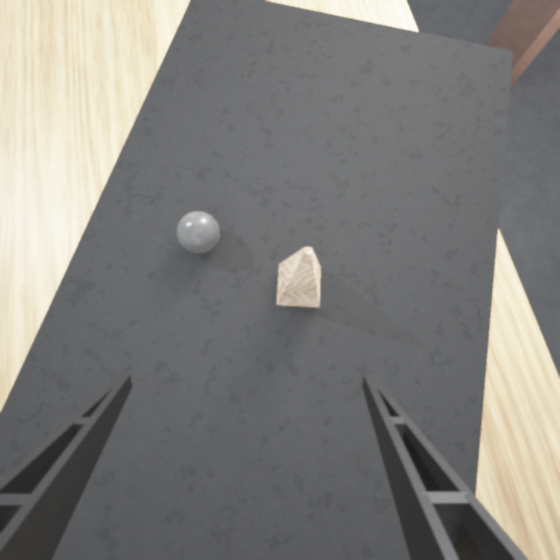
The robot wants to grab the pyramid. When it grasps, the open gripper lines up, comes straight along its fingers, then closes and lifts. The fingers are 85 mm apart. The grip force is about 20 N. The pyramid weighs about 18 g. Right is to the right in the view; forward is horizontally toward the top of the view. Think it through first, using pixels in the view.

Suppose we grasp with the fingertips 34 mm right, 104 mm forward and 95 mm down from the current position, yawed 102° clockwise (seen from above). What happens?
Open fingertips: (296, 284) and (319, 179)
Their height above the table: 25 mm
Way in: a finger hits the pyramid at (288, 278).
Answer: A finger hits the pyramid on the way in.
